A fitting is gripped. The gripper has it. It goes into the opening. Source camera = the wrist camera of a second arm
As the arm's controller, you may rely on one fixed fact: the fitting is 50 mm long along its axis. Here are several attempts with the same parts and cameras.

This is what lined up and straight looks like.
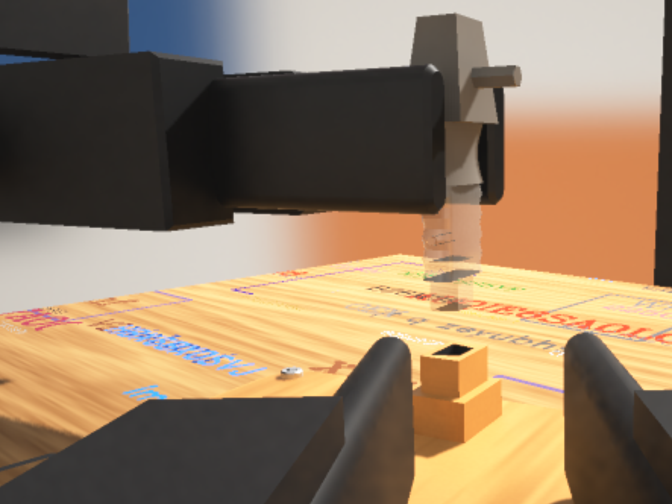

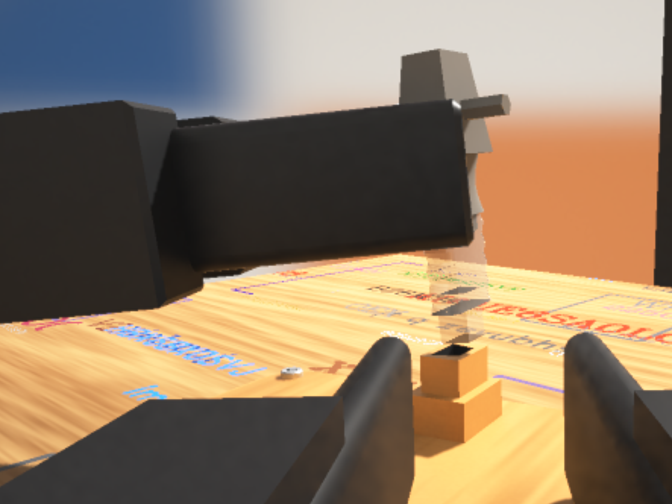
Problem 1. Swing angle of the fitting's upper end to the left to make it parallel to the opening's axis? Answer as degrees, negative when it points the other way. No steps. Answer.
-5

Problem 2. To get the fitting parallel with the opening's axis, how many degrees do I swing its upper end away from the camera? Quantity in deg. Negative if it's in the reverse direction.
-2

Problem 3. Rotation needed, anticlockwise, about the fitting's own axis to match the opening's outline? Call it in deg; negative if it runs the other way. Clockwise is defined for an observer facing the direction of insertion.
2
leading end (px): (465, 338)
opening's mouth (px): (454, 350)
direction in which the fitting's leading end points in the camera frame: [0.10, 0.98, 0.17]
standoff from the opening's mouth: 2.6 mm

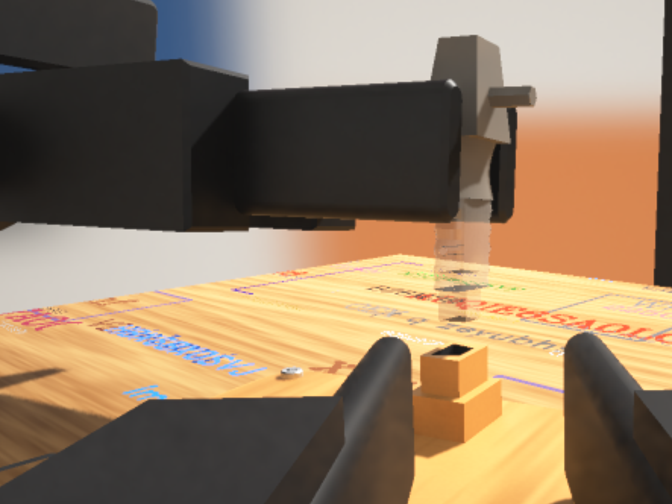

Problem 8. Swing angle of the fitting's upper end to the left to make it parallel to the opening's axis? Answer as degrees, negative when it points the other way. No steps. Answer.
2

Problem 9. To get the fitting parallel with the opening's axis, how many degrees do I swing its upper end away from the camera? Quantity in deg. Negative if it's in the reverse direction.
-5

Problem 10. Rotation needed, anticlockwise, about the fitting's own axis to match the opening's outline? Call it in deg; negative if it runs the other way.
-1
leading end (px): (460, 319)
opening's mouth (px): (454, 350)
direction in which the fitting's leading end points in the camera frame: [-0.03, 0.99, 0.11]
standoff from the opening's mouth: 5.4 mm

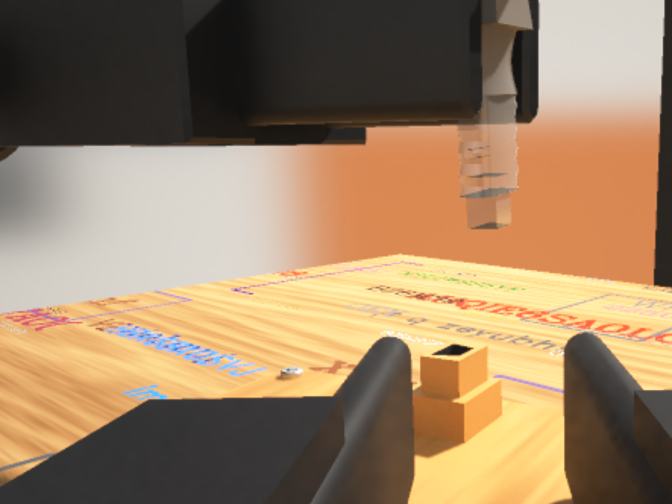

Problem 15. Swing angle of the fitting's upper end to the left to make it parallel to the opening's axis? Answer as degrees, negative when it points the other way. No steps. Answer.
-2

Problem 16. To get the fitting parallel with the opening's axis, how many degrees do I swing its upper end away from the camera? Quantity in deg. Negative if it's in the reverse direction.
3

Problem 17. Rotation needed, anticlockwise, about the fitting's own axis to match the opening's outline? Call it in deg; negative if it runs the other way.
0
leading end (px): (491, 226)
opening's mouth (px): (454, 350)
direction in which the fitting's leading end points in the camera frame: [0.04, 0.97, 0.25]
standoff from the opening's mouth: 23.0 mm
